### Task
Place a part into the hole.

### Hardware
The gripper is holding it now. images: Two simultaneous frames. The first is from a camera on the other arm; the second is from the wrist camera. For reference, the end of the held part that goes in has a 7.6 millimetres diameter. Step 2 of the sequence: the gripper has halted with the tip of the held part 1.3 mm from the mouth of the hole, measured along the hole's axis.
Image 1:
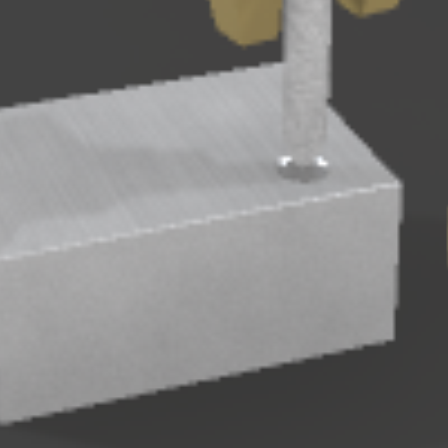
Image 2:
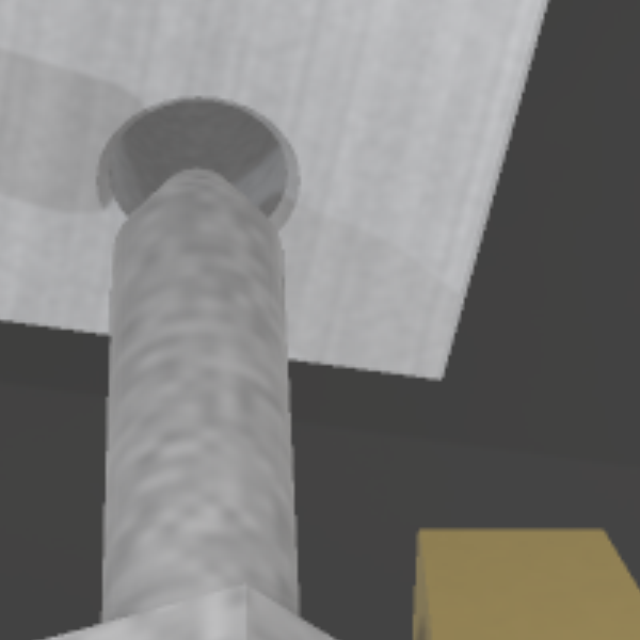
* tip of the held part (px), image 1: x=302, y=162
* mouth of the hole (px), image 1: x=303, y=168
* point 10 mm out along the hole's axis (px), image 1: x=304, y=116
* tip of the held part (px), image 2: x=197, y=198
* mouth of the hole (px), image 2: x=198, y=181
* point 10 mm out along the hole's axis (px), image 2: x=198, y=314
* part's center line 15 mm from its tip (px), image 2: x=198, y=407
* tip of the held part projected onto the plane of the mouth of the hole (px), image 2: x=197, y=181
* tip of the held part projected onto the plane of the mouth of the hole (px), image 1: x=302, y=168
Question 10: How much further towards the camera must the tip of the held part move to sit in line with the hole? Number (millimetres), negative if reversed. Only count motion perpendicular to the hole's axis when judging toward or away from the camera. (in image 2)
0.0
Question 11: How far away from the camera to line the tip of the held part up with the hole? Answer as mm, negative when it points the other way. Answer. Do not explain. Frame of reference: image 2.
0.0
